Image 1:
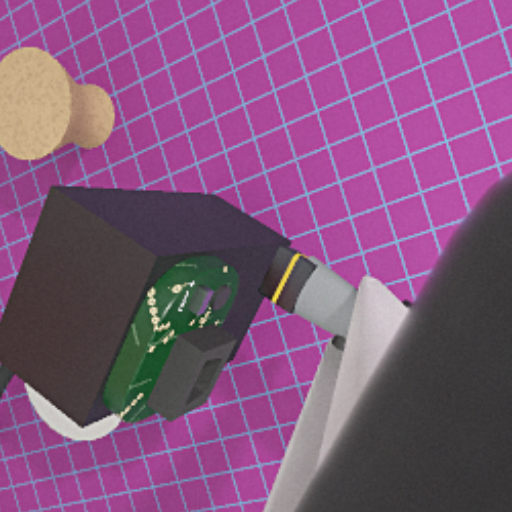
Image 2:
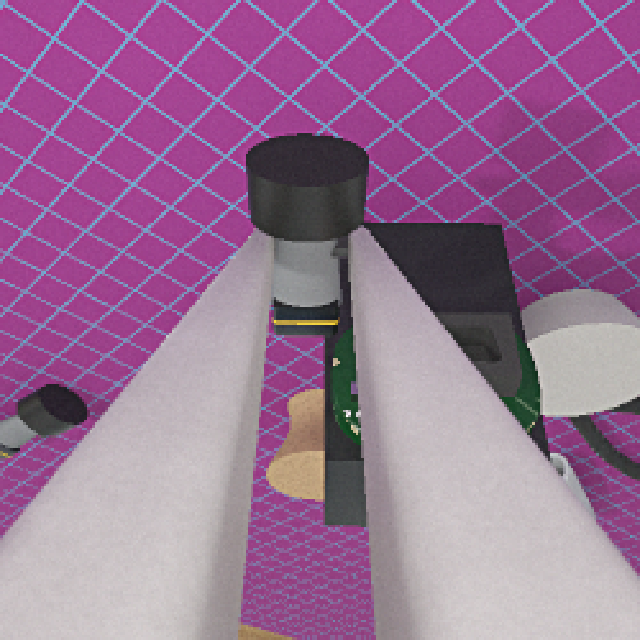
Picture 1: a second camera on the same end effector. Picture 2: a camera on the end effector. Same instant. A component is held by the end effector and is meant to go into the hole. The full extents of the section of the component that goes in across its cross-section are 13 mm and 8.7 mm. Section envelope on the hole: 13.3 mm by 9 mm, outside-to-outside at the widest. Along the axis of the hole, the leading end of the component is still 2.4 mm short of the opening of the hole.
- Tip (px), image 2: [305, 319]
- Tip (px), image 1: [276, 267]
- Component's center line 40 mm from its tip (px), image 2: [307, 173]
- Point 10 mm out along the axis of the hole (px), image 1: [236, 402]
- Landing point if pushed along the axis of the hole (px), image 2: [305, 327]
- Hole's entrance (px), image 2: [467, 343]
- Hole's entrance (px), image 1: [204, 379]
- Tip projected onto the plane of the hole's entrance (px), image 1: [268, 262]
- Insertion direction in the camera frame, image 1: [-0.82, -0.50, 0.27]

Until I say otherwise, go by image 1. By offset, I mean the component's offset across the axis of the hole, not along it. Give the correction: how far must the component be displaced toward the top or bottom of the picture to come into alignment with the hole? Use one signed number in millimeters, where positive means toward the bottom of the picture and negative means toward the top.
+31.6 mm

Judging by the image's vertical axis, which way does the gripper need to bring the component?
Down
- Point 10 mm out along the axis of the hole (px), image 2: [475, 312]

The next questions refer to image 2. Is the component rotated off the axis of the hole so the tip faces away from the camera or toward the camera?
Away

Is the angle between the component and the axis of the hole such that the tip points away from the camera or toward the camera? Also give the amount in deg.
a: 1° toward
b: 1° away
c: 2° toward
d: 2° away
d
